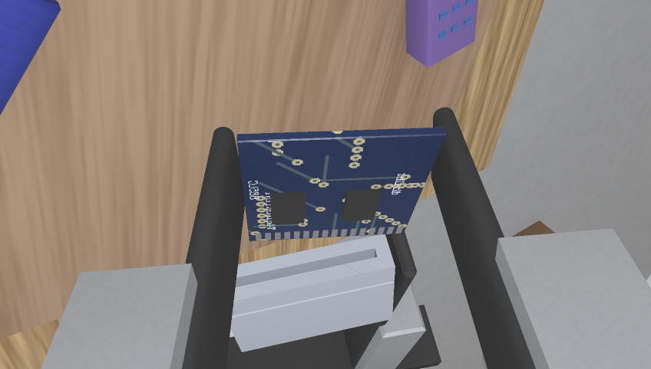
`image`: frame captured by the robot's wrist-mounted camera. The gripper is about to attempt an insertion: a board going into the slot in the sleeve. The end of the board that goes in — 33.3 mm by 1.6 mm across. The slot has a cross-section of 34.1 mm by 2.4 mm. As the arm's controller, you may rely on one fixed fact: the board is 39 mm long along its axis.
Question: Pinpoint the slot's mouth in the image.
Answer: (304, 267)
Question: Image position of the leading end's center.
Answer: (327, 234)
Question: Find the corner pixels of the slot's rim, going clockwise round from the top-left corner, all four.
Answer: (230, 279), (374, 248), (377, 257), (231, 288)
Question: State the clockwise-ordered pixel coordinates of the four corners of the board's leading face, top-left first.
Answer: (249, 234), (402, 227), (403, 233), (249, 241)
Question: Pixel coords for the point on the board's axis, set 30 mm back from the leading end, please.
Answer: (338, 161)
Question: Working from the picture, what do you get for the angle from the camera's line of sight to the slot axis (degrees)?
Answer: 29°
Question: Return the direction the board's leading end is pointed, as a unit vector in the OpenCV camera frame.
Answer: [-0.06, 0.49, 0.87]
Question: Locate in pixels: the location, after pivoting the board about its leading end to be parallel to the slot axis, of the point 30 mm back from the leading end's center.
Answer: (315, 143)
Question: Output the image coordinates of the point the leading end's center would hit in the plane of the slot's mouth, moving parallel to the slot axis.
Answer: (330, 261)
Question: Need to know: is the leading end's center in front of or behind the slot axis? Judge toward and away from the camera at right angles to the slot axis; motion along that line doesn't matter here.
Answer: behind
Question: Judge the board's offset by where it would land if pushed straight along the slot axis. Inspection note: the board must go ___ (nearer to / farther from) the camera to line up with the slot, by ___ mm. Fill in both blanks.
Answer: Nearer to, 0.6 mm
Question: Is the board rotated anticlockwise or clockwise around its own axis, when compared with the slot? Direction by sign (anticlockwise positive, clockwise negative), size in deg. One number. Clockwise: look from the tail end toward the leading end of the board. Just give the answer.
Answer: -7
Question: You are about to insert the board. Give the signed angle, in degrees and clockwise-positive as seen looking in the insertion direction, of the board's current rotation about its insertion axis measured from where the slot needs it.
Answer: +7°
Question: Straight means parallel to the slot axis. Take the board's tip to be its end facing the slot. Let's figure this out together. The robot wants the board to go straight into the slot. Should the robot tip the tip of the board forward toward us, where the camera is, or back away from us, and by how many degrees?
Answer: Forward toward us, 9 degrees.
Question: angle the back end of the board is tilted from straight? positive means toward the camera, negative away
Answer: +9°
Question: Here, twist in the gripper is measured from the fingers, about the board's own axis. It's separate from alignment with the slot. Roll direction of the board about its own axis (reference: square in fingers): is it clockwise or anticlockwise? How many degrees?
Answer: anticlockwise, 1°
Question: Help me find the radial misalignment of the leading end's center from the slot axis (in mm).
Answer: 6.3 mm
